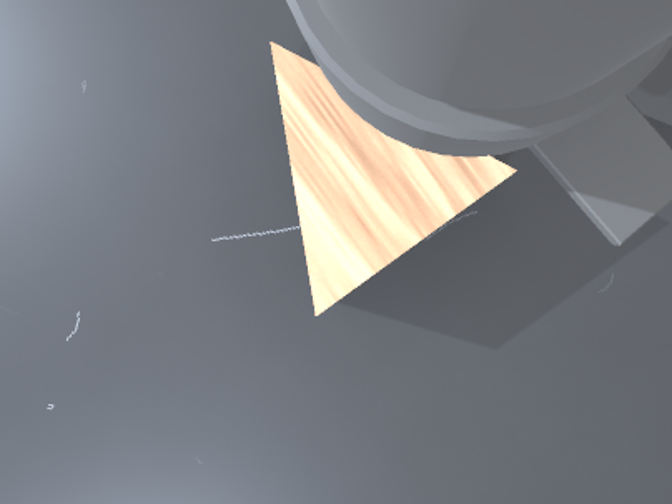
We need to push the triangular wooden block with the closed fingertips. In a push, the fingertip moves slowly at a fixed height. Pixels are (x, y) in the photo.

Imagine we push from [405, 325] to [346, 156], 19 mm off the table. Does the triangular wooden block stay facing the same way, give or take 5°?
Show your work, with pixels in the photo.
In the photo, it goes mostly up.
The center of mass is at [370, 178].
The push's line passes left of the center of mass.
Pushing up, left of the center of mass, turns it clockwise.
Answer: No.
